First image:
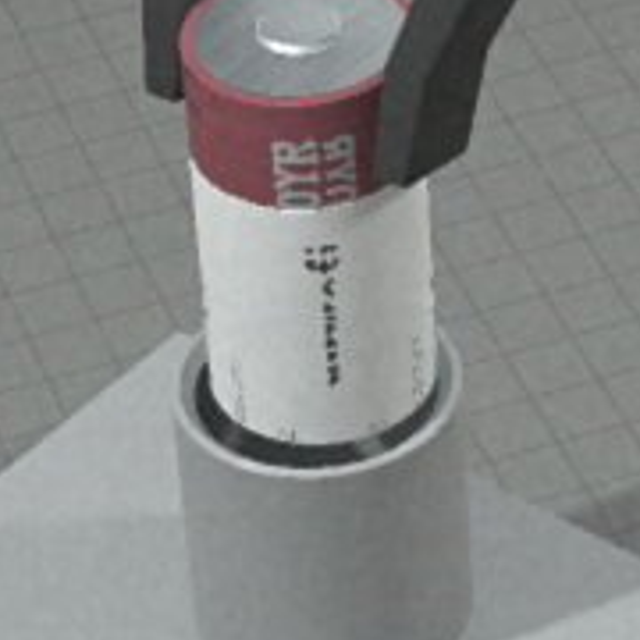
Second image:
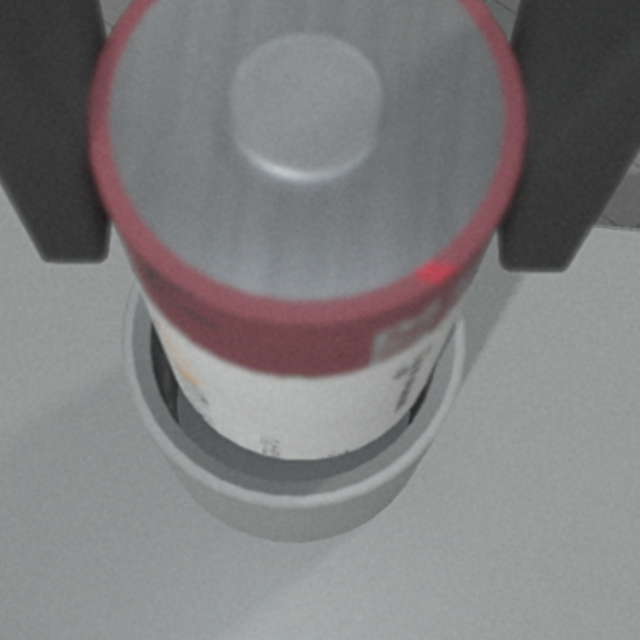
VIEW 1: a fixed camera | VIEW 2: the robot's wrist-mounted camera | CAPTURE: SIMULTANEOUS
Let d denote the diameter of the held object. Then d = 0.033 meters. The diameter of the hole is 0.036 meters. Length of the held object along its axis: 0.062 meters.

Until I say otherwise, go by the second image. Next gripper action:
It's lined up and straight, so guide it straight in.
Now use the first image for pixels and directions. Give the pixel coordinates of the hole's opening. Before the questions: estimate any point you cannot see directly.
(315, 378)
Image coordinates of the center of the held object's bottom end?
(323, 371)
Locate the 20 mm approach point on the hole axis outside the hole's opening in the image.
(307, 271)
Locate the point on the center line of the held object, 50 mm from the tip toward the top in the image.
(303, 96)
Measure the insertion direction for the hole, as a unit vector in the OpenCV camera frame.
[0.07, 0.79, 0.61]
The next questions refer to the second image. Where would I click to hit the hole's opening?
(293, 334)
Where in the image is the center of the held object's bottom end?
(301, 327)
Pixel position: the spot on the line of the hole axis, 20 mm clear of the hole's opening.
(293, 286)
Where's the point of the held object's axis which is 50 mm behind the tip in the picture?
(304, 168)
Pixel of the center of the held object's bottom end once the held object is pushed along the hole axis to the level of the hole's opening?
(301, 329)
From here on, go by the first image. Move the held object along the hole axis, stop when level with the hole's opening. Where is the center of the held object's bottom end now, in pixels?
(323, 378)
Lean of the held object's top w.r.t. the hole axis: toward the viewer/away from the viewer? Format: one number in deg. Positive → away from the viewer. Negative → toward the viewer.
0
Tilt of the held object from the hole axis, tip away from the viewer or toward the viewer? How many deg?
0 degrees
